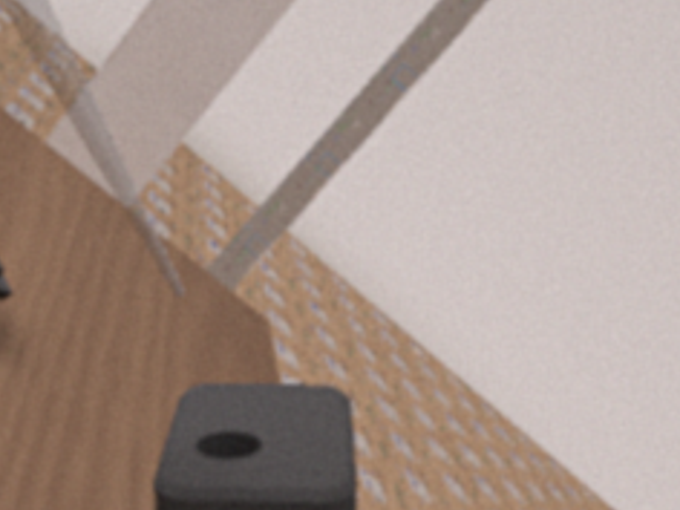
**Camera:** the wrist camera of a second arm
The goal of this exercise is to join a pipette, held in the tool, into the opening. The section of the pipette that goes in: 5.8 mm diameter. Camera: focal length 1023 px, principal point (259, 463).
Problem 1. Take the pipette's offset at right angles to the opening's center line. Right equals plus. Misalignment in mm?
-5 mm
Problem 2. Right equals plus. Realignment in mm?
5 mm
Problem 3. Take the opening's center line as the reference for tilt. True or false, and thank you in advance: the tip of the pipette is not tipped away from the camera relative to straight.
False
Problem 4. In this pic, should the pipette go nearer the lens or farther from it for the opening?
Nearer
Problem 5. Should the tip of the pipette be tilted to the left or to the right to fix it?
The tip should be tilted to the left.
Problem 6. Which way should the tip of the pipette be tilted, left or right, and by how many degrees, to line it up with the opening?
Left, 24.5 degrees
